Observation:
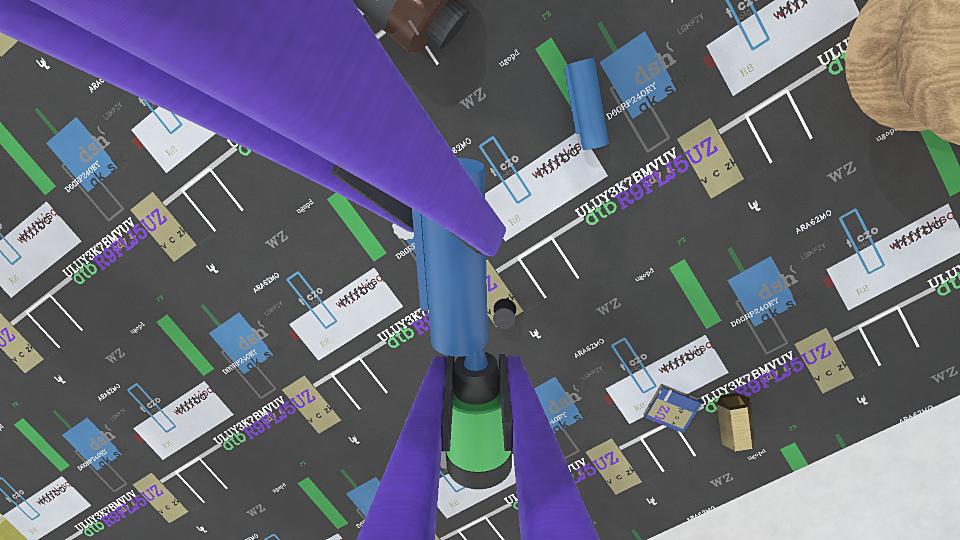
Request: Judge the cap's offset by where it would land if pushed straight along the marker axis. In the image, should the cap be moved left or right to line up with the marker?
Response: Right
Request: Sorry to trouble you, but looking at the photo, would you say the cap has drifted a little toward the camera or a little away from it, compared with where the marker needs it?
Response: away
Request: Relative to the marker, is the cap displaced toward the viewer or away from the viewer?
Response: Away from the viewer
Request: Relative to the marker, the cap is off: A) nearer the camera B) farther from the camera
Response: B
